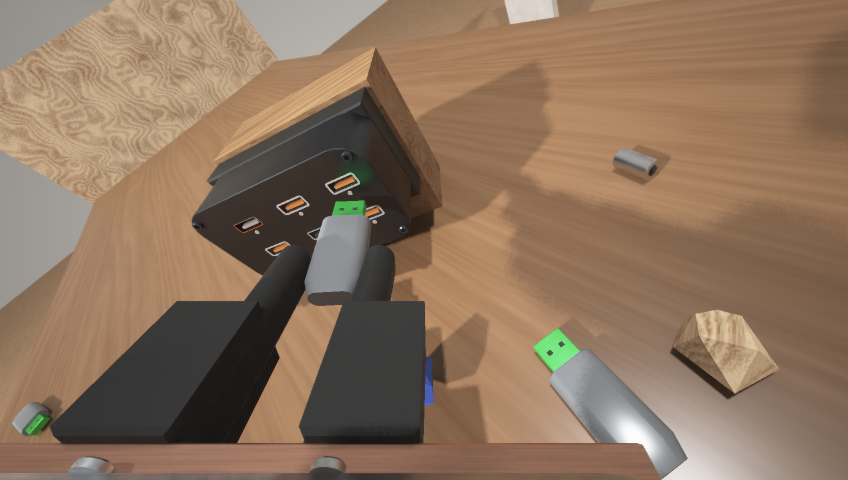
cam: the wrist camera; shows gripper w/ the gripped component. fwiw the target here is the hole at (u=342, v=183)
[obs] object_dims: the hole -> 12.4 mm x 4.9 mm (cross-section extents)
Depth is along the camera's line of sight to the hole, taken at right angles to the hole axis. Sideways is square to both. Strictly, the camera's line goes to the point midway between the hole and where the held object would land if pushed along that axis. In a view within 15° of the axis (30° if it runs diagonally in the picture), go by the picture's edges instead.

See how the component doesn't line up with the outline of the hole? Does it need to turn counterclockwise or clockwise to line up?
counterclockwise
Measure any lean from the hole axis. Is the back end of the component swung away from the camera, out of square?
No
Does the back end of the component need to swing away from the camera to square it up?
Yes
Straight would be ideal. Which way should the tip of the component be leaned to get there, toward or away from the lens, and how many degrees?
Toward the lens, 6°
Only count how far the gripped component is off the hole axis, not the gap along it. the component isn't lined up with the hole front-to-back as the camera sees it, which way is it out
back, away from the camera
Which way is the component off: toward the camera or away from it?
Away from the camera, 5 mm.
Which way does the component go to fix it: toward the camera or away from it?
Toward the camera, 5 mm.
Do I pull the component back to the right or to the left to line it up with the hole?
left
